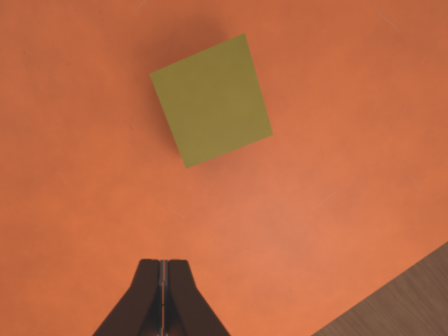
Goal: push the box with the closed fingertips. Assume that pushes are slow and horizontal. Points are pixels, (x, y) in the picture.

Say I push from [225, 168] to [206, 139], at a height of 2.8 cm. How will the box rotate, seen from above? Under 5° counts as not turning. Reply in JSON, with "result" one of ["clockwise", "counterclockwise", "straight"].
{"result": "clockwise"}
